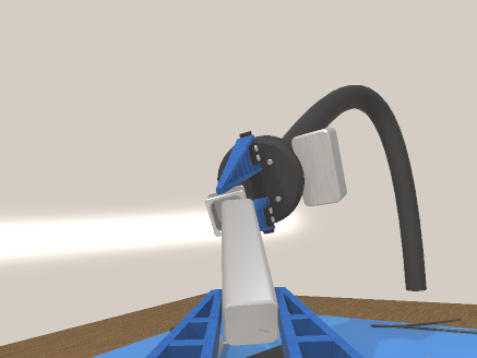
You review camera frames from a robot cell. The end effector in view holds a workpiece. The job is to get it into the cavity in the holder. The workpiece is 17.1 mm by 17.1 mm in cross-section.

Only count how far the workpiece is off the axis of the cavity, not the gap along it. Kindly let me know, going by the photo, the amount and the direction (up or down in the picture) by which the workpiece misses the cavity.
Up, 5.4 mm
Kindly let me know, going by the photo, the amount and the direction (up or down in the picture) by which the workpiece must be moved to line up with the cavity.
Down, 5.4 mm
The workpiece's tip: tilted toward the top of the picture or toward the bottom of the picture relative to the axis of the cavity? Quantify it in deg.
11° up
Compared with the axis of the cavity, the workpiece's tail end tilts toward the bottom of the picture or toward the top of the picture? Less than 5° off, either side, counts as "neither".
Down
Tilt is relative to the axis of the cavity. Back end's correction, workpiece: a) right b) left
b
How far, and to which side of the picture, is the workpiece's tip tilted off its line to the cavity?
4° to the left
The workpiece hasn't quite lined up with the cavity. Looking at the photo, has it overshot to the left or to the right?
It has overshot to the right.
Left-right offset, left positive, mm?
-5.9 mm
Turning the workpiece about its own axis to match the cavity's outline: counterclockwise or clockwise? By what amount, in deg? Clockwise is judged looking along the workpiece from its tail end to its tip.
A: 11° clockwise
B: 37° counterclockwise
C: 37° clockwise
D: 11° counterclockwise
D
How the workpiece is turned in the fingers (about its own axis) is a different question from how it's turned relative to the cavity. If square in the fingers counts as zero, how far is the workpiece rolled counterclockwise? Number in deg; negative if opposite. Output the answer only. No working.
1
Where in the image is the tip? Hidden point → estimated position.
(237, 213)
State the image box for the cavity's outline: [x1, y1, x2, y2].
[209, 194, 248, 233]
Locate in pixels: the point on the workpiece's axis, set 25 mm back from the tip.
(240, 234)
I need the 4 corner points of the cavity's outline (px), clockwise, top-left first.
(209, 202), (240, 194), (248, 225), (217, 233)
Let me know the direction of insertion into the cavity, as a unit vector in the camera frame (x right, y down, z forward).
[0.00, -0.29, 0.96]
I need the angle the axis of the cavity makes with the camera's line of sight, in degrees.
12
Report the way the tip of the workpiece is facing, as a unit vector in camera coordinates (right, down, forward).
[-0.06, -0.47, 0.88]
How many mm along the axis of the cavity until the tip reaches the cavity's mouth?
Hard to tell from nearly end-on: roughly 17 to 39 mm. A look from the side would help.
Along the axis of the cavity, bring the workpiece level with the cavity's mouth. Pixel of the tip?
(238, 205)
